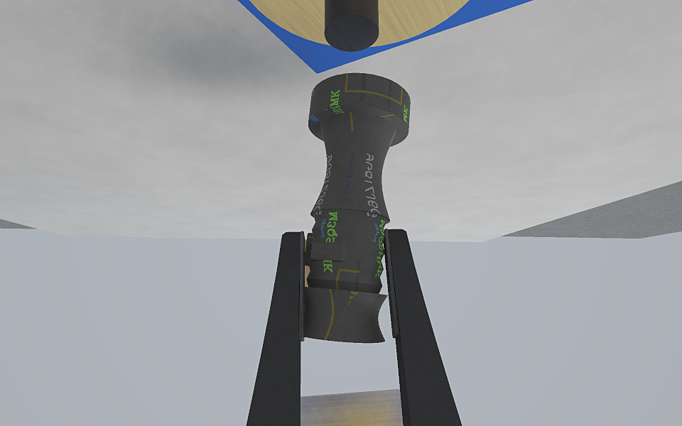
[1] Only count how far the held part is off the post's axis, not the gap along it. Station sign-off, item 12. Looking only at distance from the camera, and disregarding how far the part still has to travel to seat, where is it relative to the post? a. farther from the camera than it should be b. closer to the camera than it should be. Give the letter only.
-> a
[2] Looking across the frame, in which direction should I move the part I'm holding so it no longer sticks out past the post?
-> To the left.
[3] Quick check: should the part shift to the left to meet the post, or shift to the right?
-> It should shift to the left.
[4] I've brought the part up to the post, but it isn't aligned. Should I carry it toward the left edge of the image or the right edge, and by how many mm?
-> The left edge, 2.3 mm
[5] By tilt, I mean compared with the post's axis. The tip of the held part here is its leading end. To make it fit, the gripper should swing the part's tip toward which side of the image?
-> Left
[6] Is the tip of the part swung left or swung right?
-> It's swung right.
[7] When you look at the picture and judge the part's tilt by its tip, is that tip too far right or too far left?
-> The tip is too far right.
